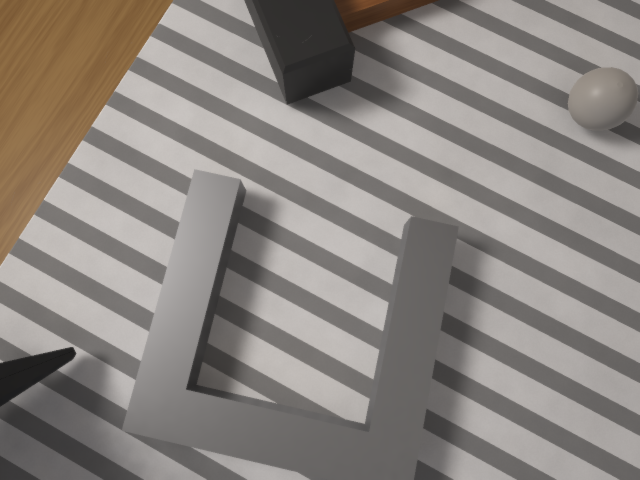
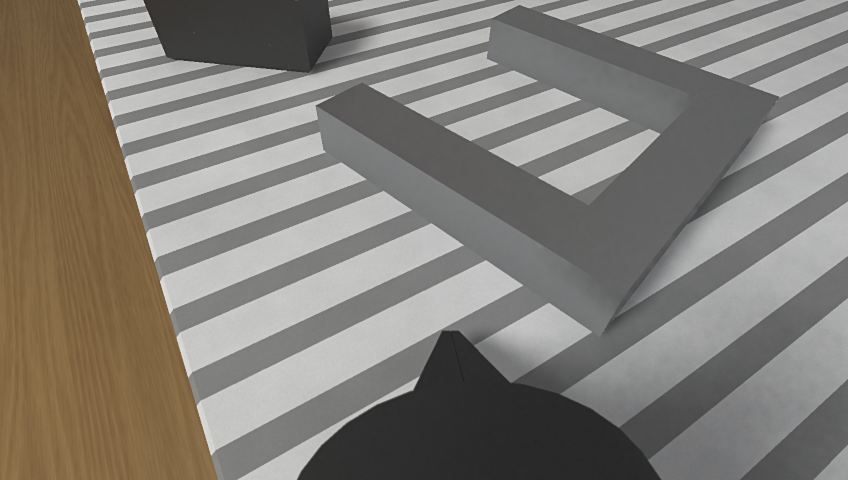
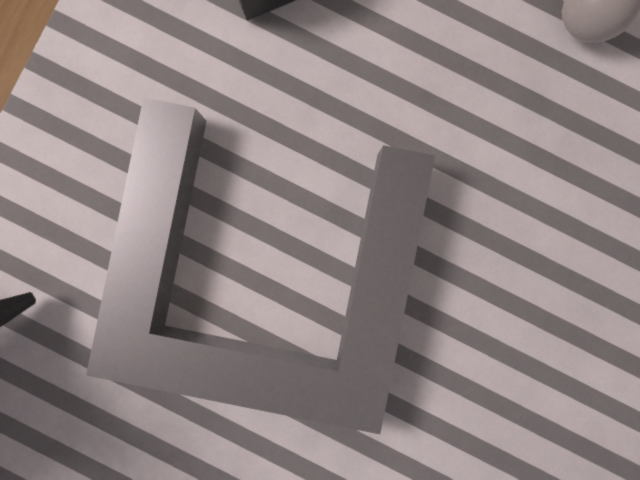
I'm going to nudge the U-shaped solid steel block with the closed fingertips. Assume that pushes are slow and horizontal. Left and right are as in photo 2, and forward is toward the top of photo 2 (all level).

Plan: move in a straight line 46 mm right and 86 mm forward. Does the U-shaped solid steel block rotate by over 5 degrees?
No.
